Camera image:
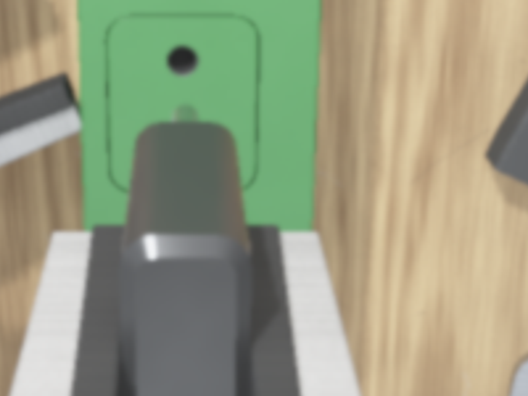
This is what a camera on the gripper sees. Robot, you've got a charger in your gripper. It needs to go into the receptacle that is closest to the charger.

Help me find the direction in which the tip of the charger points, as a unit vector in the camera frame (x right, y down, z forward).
[0.00, -0.31, 0.95]
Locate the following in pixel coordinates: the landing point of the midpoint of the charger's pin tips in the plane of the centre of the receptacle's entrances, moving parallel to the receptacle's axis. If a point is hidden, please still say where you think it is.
[185, 107]
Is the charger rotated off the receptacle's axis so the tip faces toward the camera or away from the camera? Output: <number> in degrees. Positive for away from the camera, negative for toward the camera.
0
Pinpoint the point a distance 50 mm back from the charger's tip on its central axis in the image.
[185, 326]
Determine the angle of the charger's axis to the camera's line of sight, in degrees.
23 degrees
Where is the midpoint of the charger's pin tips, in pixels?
[185, 168]
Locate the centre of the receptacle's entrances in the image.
[182, 106]
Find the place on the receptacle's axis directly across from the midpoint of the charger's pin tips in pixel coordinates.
[182, 168]
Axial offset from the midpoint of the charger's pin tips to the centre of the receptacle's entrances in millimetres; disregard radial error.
30.7 mm
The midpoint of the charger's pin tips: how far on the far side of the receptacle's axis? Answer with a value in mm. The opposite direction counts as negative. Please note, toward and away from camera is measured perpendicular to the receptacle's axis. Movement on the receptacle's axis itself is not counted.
0.0
